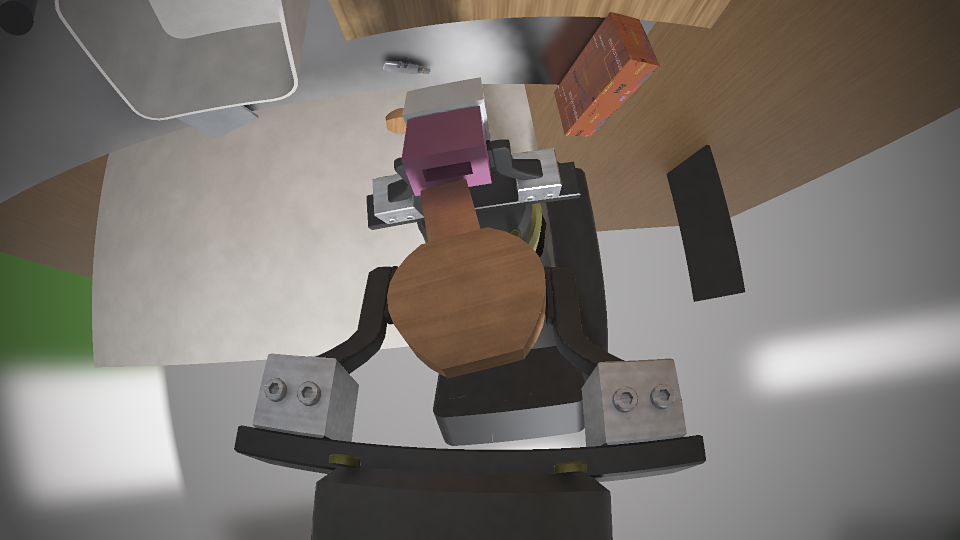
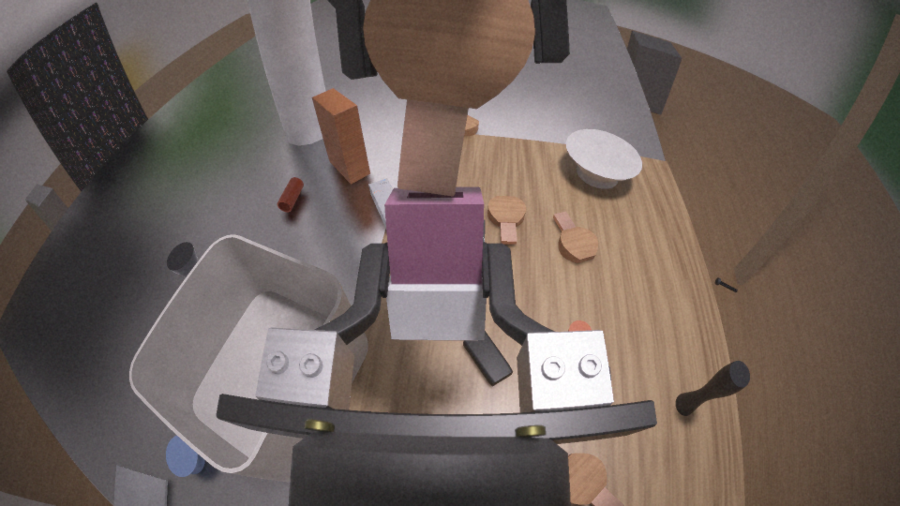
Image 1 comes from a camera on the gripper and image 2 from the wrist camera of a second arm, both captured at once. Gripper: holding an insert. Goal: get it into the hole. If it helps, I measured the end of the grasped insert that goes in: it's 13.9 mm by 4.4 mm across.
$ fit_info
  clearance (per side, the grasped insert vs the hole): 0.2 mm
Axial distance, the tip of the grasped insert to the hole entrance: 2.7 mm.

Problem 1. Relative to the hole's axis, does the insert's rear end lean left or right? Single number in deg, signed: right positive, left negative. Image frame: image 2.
8.5

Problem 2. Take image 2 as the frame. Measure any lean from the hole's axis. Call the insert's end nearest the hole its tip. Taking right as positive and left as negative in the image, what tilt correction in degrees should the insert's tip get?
8.5°

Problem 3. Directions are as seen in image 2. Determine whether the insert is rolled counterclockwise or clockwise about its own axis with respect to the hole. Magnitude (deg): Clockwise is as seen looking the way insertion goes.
clockwise, 1.1°

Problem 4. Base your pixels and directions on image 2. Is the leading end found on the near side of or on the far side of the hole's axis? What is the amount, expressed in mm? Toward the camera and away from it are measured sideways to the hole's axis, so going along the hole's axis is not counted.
near side, 4.2 mm

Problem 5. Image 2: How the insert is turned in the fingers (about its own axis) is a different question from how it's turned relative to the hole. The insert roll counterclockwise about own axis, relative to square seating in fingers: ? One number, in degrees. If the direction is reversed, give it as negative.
7.1
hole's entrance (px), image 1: (447, 171)
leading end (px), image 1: (444, 189)
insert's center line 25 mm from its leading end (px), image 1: (458, 253)
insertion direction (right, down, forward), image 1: [-0.07, -0.82, 0.57]
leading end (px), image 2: (426, 189)
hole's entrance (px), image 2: (435, 195)
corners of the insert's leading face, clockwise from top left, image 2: (401, 184), (453, 191), (453, 196), (398, 188)
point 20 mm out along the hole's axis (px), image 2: (434, 117)
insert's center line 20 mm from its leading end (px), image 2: (437, 108)
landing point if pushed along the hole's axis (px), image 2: (426, 200)
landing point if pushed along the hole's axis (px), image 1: (444, 183)

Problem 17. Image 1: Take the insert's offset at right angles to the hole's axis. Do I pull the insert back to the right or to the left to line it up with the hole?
right

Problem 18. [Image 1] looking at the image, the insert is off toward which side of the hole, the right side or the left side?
the left side
